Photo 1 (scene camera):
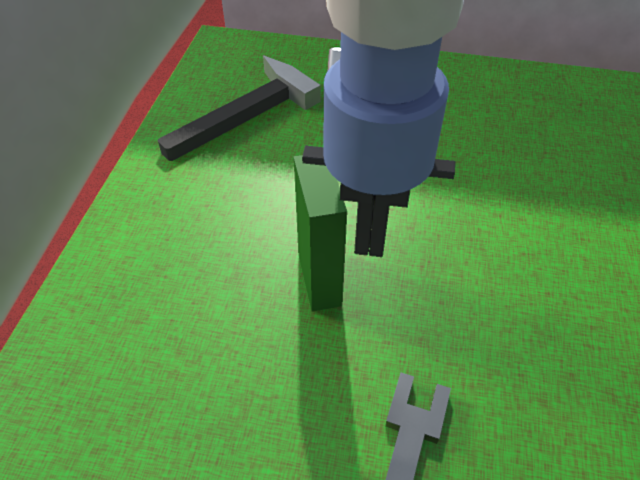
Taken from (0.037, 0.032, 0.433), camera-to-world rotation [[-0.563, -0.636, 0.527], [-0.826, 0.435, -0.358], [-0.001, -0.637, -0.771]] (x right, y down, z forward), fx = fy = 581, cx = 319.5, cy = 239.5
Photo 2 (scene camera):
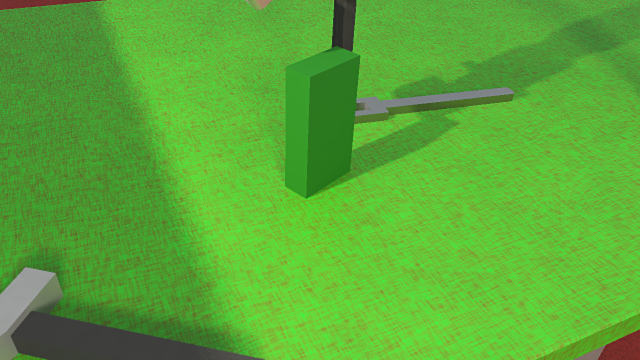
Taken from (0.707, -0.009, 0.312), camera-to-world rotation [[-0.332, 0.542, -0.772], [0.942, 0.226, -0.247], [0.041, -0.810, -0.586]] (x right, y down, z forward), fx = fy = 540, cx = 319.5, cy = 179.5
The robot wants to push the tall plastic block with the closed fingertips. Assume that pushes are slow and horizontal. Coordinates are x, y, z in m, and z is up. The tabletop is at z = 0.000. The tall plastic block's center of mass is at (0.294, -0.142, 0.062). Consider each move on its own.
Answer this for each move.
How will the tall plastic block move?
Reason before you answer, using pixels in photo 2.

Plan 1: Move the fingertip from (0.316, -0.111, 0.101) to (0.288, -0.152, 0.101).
Center of mass: (321, 123)
Path: (349, 102) to (314, 80)
The push is 0.101 m up, and the edge of the base is 0.015 m past the center of mass.
Tipping takes table friction over about 0.1, and most tables have more.
Answer: It starts to tip over.

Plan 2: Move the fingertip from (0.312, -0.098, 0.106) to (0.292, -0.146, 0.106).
Center of mass: (321, 123)
Path: (367, 97) to (320, 77)
The push is 0.106 m up, and the edge of the base is 0.014 m past the center of mass.
Tipping takes table friction over about 0.1, and most tables have more.
Answer: It starts to tip over.
